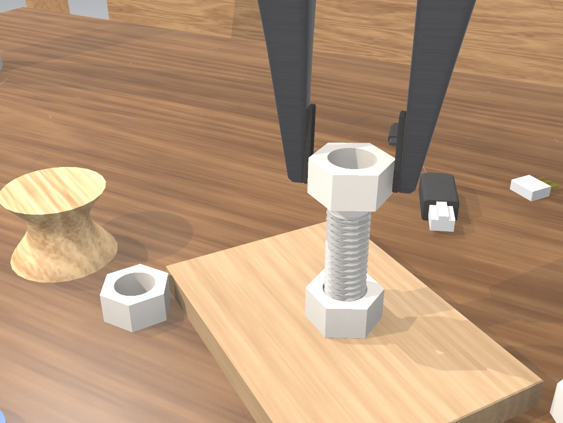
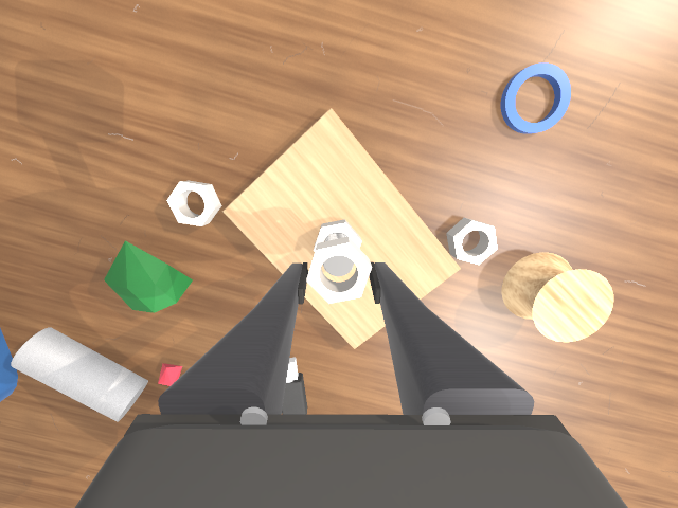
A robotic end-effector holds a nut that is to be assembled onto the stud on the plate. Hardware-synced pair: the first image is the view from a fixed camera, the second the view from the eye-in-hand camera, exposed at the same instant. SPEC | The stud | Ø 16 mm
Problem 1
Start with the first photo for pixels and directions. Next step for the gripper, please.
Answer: It's lined up and straight, so guide it straight on.
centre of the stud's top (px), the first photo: (349, 207)
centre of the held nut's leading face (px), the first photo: (349, 193)
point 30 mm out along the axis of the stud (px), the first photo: (353, 127)
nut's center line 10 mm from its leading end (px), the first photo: (351, 167)
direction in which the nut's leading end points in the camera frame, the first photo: [-0.01, 0.87, 0.49]
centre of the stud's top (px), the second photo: (338, 262)
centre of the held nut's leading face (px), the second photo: (338, 265)
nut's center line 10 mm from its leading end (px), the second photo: (338, 271)
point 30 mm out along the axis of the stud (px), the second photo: (339, 282)
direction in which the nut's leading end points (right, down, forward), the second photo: [0.03, -0.26, 0.96]
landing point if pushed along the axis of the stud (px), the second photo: (338, 262)
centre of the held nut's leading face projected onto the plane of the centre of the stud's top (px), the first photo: (349, 207)
